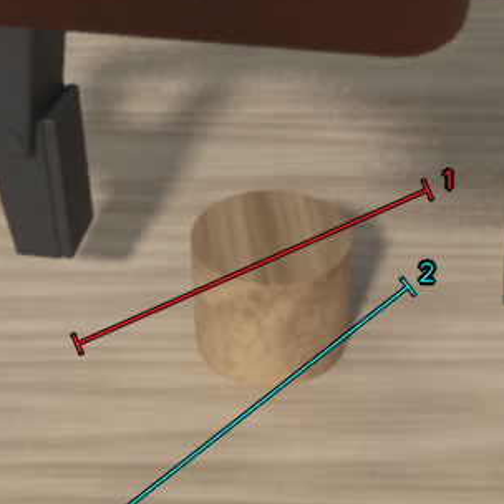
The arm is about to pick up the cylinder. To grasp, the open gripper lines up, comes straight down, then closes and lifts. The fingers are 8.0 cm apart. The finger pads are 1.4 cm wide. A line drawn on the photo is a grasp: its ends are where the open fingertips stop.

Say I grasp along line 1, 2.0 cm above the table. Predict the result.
It's held firmly, and lifts cleanly.
